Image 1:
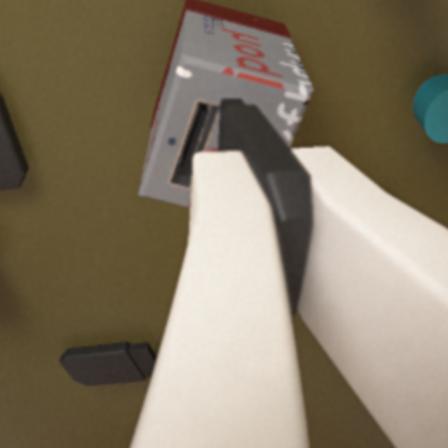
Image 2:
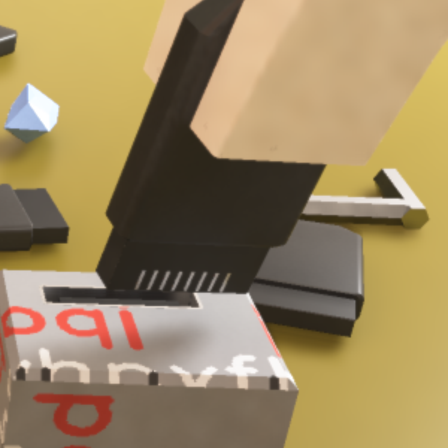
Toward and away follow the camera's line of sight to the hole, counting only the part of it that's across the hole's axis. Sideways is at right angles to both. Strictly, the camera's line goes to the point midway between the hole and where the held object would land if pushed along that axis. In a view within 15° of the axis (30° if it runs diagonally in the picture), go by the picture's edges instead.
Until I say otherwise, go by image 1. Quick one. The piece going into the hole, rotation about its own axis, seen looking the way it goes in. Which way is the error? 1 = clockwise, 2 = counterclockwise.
2
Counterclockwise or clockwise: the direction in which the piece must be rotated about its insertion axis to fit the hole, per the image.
clockwise
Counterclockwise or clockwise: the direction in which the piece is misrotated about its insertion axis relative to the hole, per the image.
counterclockwise
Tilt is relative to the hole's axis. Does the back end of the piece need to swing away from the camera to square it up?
Yes
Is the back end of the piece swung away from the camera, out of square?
No
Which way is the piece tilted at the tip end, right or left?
Left
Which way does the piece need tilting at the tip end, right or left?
Right
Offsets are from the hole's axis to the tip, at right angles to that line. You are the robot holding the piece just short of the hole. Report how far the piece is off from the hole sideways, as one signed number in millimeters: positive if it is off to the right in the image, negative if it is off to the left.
+7.9 mm
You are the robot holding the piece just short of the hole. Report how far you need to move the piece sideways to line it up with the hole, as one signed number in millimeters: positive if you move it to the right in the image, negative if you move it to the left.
-7.9 mm
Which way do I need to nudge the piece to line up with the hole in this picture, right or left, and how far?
Left, 7.9 mm
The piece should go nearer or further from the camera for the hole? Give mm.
Further, 3.4 mm.
